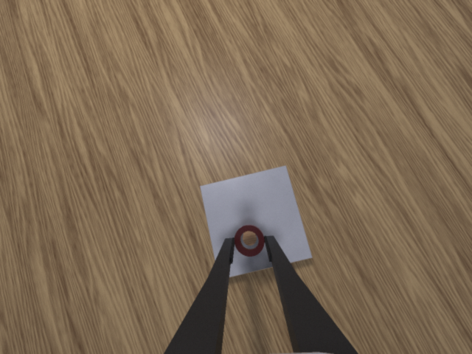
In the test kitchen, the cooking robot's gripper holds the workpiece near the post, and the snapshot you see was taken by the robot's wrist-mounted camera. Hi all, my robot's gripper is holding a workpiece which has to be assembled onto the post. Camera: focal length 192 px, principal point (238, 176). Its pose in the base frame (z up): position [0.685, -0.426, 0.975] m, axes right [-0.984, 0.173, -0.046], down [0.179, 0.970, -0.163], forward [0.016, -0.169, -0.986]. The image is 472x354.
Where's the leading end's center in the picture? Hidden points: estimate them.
(249, 239)
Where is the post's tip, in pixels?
(249, 238)
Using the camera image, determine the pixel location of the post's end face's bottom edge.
(249, 245)
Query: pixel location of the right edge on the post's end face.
(256, 238)
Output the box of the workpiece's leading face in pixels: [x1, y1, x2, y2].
[235, 224, 264, 255]
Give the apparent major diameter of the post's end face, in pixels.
14 px
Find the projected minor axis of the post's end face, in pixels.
14 px
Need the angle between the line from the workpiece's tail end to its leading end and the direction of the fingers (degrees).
16°
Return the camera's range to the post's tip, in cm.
18.7 cm
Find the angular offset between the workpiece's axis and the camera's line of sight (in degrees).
14°
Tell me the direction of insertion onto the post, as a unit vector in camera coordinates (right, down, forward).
[0.05, 0.16, 0.99]
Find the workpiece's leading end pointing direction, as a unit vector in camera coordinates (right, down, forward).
[0.17, 0.11, 0.98]
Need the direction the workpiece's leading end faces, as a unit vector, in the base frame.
[-0.14, -0.03, -0.99]
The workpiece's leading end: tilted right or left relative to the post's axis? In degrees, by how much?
Can't tell exactly from this view: probably between 9° left and 43° right. A closer look or another angle would help.
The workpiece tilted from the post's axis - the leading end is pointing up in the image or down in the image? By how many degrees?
Can't tell exactly from this view: probably between 14° up and 35° down. A closer look or another angle would help.
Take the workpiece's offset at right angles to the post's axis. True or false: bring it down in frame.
True
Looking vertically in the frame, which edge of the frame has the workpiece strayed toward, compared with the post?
The top edge
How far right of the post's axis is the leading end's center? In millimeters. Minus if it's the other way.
-0.1
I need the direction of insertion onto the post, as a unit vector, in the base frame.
[0.00, 0.00, -1.00]
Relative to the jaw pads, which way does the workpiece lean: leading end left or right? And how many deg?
Can't tell exactly from this view: probably between 29° left and 17° right. I'd look again from closer, or from another side.
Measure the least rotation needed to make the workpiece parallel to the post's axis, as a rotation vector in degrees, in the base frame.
[2, -8, 0]
